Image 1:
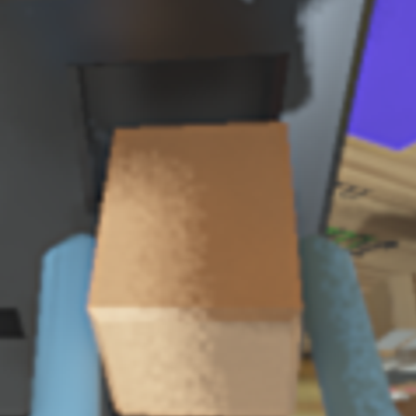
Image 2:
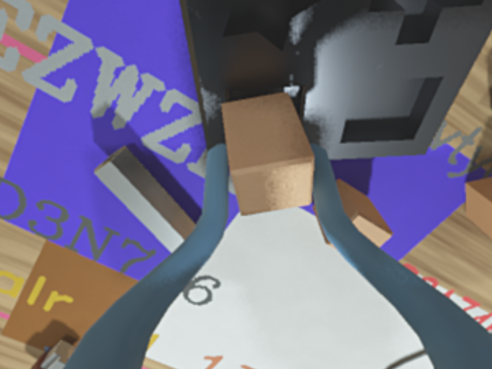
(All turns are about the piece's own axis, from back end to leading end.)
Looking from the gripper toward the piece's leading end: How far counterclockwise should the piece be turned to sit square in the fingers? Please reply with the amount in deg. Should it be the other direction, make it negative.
-8.3
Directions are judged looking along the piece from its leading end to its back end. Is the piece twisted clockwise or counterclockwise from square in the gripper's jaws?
Clockwise
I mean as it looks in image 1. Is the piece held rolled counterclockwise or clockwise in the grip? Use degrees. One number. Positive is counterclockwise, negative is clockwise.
8.3
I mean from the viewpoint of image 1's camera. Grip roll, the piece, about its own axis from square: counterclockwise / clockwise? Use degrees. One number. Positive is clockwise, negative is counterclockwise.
-8.3
